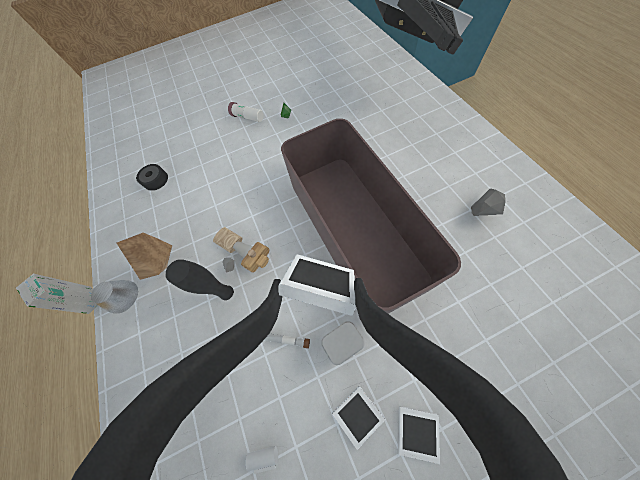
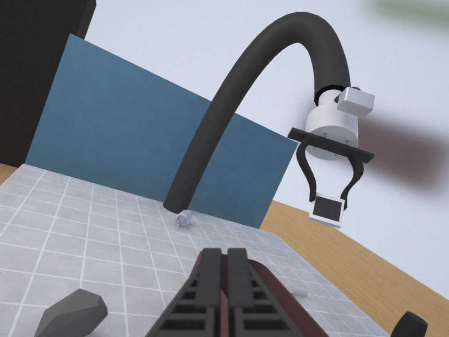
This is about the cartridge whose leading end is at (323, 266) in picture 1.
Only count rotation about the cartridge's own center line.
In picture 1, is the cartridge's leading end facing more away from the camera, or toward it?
away
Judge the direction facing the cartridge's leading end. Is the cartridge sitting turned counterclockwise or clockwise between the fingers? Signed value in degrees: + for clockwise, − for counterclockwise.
-15
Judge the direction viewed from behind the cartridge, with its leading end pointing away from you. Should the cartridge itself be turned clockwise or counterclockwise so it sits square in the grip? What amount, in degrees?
counterclockwise, 15 degrees
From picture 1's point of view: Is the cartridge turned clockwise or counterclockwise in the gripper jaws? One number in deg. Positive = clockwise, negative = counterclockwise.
+15
